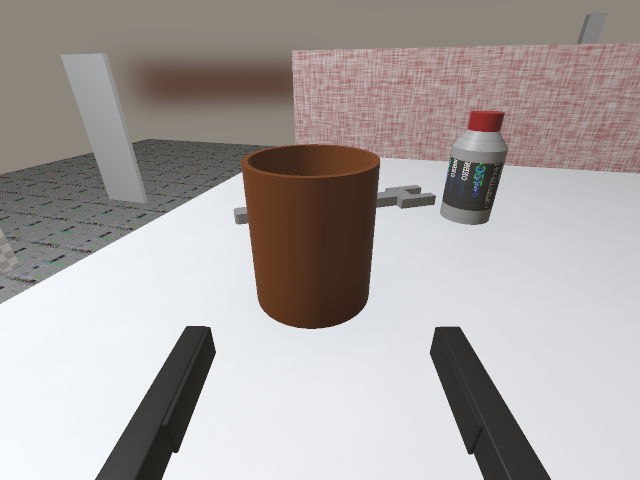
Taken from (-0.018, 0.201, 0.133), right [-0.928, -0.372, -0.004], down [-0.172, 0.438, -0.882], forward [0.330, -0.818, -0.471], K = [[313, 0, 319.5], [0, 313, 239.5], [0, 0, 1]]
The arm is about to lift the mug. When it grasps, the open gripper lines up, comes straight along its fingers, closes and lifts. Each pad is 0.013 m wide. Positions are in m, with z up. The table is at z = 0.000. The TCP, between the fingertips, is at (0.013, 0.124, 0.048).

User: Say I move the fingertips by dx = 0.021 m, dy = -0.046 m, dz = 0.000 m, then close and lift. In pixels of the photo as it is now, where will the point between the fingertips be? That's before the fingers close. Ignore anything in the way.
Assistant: (315, 264)

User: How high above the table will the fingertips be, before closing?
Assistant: 0.048 m

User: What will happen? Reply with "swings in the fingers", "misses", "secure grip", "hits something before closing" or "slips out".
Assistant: misses
